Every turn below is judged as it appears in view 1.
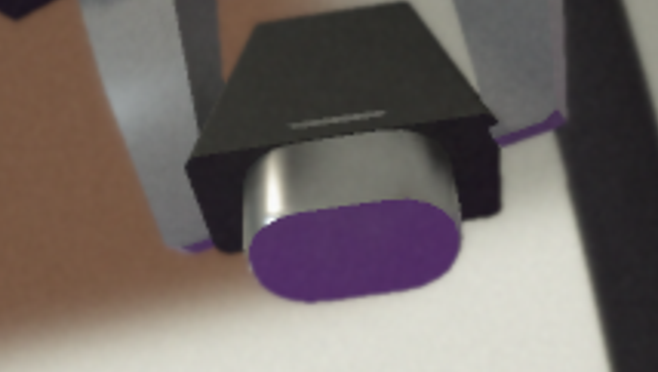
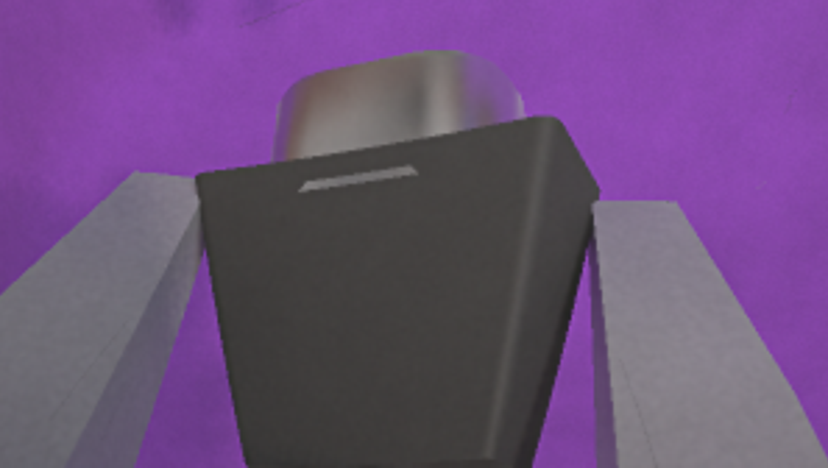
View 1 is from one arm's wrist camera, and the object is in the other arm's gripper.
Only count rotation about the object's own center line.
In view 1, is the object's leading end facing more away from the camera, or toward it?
toward
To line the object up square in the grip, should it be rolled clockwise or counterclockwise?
counterclockwise
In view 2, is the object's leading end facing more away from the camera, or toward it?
away
